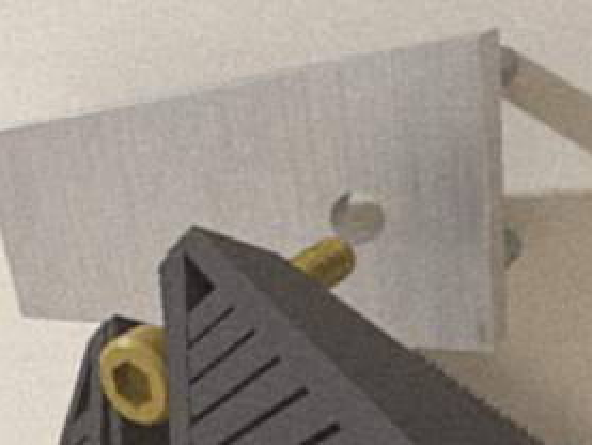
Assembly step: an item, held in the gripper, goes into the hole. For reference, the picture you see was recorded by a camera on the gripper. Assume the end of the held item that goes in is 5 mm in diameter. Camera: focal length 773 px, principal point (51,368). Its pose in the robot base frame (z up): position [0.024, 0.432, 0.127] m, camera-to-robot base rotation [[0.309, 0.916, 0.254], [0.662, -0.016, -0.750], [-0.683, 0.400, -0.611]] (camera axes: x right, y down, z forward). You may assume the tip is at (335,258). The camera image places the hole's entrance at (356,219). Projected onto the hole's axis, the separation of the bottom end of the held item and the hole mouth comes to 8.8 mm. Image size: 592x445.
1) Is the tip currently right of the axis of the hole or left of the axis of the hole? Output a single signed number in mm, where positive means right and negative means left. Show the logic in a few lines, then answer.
Tip at (335,258), hole at (356,219)
Gap along the axis ≈ 8.8 mm
Pushed straight in, it lands at (370,234)
Its miss has a component of 16.6 px right
Scale that way ≈ 8.61 px/mm
Offset = 16.6 / 8.61 = 1.9 mm
=> 1.9
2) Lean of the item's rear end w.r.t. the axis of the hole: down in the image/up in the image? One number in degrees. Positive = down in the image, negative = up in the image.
-1
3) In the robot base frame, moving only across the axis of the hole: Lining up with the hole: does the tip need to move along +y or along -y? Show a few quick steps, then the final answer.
Move right ≈ -1.9 mm, along [0.42, 0.91, 0.00]
Move down in the image ≈ -1.3 mm, along [0.91, -0.42, 0.00]
y: -1.9 × 0.91 + -1.3 × -0.42 = -1.2 mm
=> -y
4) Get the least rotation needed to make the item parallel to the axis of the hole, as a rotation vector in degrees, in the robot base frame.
[-1, 1, 0]
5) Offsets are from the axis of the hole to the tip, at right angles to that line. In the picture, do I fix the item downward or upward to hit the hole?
Fix it upward in the picture.
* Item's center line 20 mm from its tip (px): (233,321)
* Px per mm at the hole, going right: 8.5
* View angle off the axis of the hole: 29°
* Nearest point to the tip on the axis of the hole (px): (321,242)
